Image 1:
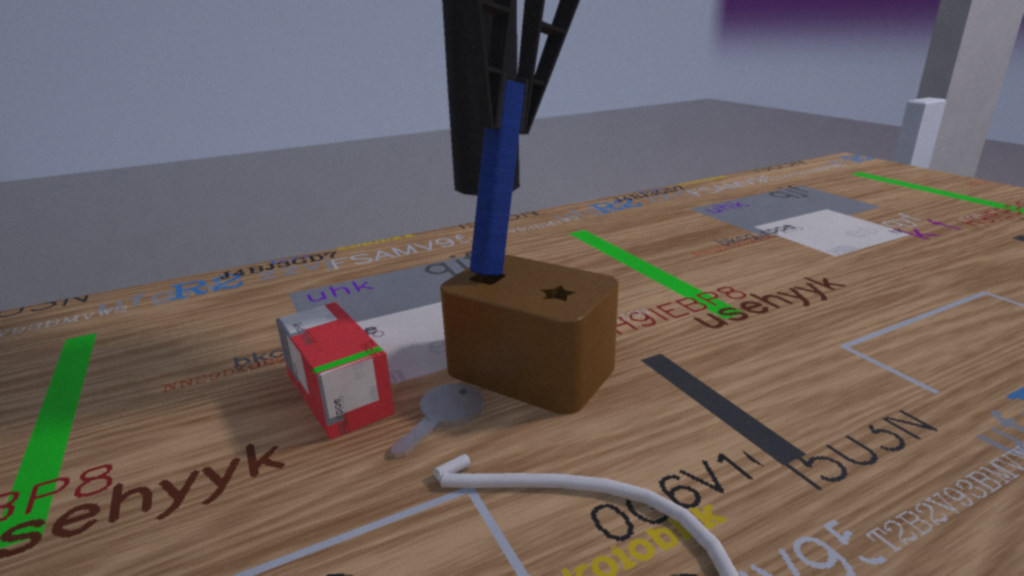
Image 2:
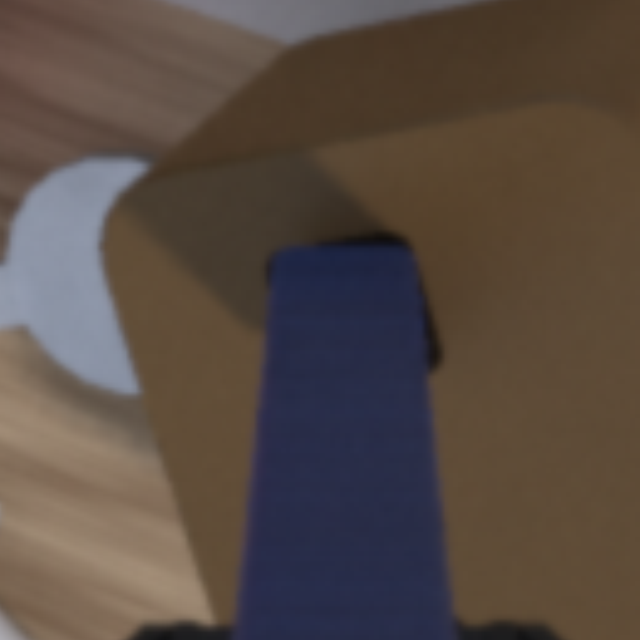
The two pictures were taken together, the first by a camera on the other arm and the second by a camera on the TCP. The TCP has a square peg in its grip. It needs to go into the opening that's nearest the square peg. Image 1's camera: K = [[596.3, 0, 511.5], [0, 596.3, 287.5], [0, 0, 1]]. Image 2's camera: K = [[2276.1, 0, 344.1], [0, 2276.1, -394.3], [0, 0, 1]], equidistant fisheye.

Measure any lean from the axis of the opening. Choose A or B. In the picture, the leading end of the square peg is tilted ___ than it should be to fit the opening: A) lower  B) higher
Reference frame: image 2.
A
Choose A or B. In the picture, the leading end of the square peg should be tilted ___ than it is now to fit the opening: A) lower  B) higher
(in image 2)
B
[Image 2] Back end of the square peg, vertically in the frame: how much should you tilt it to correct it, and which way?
5°, down
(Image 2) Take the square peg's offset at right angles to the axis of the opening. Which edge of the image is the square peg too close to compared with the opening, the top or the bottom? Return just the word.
top
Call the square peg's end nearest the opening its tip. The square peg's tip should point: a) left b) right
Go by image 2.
b
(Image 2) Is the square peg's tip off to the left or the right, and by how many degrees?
The left, 16°
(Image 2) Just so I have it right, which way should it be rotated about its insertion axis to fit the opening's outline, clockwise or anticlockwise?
Anticlockwise
